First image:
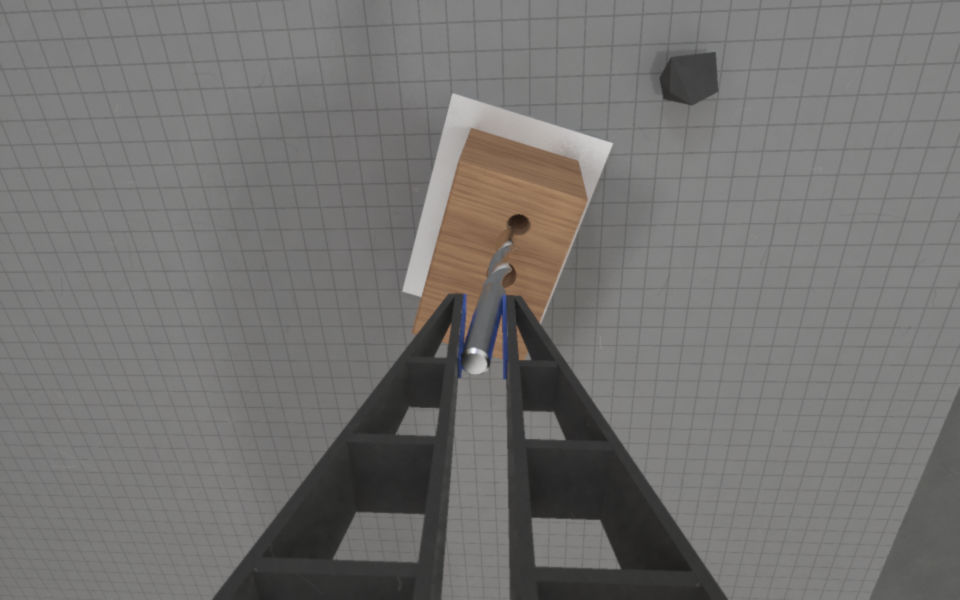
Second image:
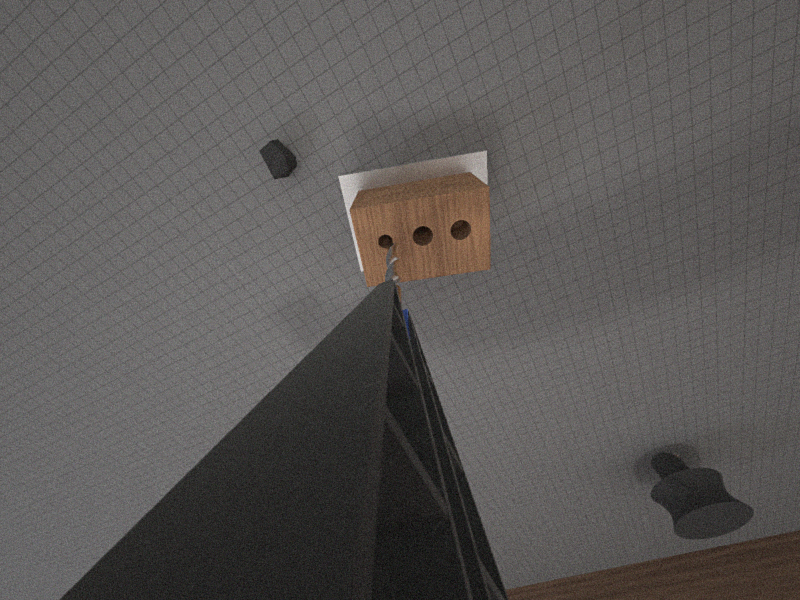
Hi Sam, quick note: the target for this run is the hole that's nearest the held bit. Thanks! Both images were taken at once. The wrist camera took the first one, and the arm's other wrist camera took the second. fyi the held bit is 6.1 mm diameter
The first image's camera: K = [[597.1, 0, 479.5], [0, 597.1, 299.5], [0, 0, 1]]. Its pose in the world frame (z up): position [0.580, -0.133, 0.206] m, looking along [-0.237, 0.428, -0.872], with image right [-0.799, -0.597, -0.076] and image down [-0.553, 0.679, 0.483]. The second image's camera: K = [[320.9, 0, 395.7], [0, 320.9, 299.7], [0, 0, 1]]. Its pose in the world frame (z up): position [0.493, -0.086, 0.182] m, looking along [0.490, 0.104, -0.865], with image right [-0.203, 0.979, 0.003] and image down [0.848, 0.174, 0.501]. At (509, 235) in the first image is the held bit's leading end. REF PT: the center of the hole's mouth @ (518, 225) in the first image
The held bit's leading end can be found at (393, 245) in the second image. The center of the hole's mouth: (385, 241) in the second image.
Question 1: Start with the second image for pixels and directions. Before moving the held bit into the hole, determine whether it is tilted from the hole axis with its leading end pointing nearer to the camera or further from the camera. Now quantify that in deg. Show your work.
Leading end at (393, 245)
20 mm back along its center line: (393, 267)
If it were straight, that would be at (392, 263)
The difference has a component of 3.3 px further from the camera
At about 2.33 px/mm, that's 3.3 / 2.33 = 1.4 mm
Its tail end leans asin(1.4 / 20) = 4° that way, so its leading end points nearer to the camera
Final answer: nearer, 4 deg
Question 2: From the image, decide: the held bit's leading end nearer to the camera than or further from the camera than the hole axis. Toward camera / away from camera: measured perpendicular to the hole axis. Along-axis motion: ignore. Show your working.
The second image: leading end at (393, 245), hole at (385, 241)
The first image: leading end at (509, 235), hole at (518, 225)
Let g be the gap along the axis, d the offset away from the second image's camera, and s the offset to the right in the second image
s ≈ 3.5 mm
In the second image it looks 1.5 mm out along the axis: 0.34 g + 0.94 d - 0.03 s = 1.5
In the first image it looks 3.2 mm out along the axis: 0.37 g - 0.42 d + 0.83 s = 3.2
Solving: g = 1.9 mm, d = 1.0 mm
Final answer: further
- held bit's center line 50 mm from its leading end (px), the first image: (486, 319)
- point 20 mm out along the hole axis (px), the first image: (516, 253)
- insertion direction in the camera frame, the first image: [0.08, -0.48, 0.87]
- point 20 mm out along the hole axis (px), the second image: (384, 259)
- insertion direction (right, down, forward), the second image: [0.00, -0.50, 0.87]
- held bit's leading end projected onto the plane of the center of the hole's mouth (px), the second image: (393, 244)
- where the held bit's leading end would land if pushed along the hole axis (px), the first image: (509, 233)
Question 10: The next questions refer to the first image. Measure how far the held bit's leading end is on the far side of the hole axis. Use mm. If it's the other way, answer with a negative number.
2.7
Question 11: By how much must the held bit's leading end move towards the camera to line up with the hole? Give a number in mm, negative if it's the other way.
2.7
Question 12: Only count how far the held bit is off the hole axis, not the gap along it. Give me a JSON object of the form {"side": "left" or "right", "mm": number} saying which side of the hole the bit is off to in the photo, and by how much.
{"side": "left", "mm": 2.5}
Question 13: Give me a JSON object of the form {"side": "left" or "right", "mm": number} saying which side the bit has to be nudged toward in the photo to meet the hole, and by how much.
{"side": "right", "mm": 2.5}
